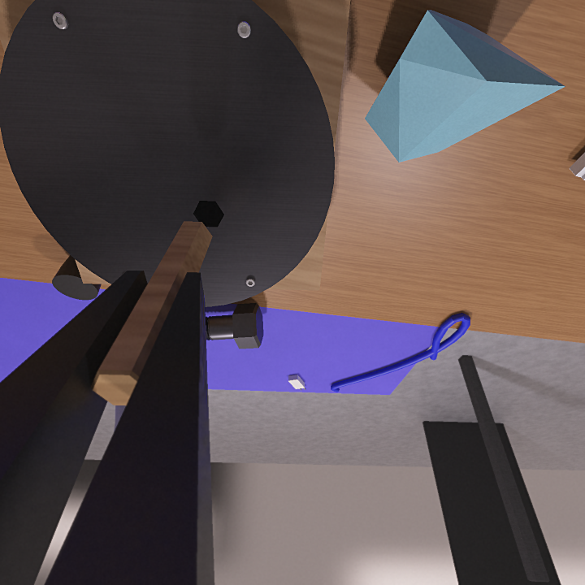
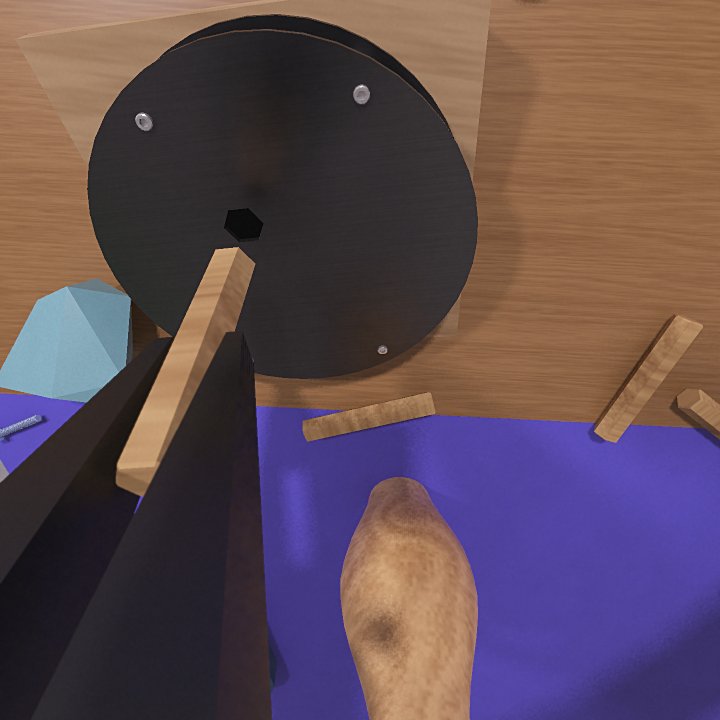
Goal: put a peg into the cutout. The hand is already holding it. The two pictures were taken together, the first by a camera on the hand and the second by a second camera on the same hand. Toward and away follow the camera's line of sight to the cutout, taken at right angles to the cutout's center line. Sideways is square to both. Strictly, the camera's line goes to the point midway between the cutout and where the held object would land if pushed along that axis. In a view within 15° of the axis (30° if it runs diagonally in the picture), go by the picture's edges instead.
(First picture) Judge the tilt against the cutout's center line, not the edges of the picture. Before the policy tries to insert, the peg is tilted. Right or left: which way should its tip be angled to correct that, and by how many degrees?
Right, 2 degrees
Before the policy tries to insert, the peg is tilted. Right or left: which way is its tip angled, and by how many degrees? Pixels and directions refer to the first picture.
Left, 2 degrees
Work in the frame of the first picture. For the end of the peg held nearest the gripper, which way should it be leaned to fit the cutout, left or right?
left
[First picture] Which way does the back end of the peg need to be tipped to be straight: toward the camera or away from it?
The back end needs to be tipped toward the camera.
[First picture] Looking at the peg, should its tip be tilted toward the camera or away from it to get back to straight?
away
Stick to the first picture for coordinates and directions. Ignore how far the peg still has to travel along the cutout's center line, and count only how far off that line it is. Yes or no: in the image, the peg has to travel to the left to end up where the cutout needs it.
No
